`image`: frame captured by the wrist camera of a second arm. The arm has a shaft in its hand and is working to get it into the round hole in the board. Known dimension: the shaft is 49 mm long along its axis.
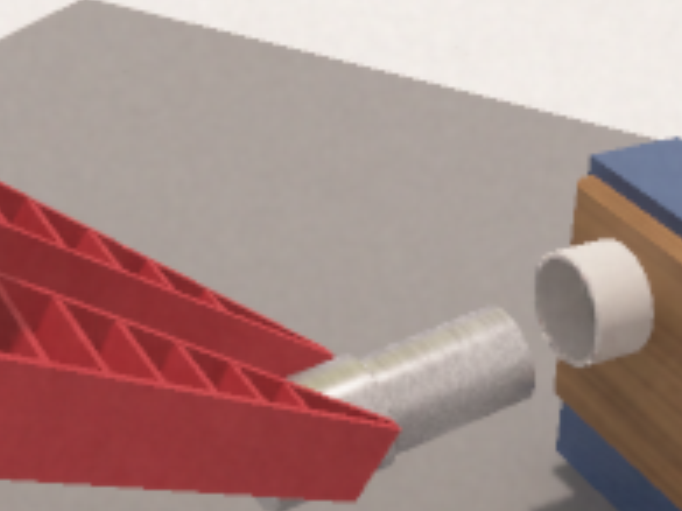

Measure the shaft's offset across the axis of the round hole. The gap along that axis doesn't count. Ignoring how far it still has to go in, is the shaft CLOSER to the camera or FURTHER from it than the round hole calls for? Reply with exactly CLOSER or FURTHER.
FURTHER

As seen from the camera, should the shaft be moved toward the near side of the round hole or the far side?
near
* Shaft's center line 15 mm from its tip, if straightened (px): (432, 373)
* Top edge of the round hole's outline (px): (550, 259)
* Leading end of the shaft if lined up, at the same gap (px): (506, 325)
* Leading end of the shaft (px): (507, 352)
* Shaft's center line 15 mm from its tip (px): (432, 383)

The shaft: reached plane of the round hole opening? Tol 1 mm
No
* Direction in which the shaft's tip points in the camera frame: [0.87, -0.29, 0.40]
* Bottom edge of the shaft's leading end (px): (525, 399)
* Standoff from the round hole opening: 12 mm
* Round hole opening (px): (565, 309)

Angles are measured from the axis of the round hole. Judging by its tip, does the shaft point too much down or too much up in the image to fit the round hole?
up

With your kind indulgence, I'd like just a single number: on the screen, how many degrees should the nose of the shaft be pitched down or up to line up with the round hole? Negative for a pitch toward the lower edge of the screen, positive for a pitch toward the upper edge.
-6°
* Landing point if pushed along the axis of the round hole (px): (565, 336)

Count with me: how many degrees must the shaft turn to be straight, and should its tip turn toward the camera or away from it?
5 degrees, away from the camera.
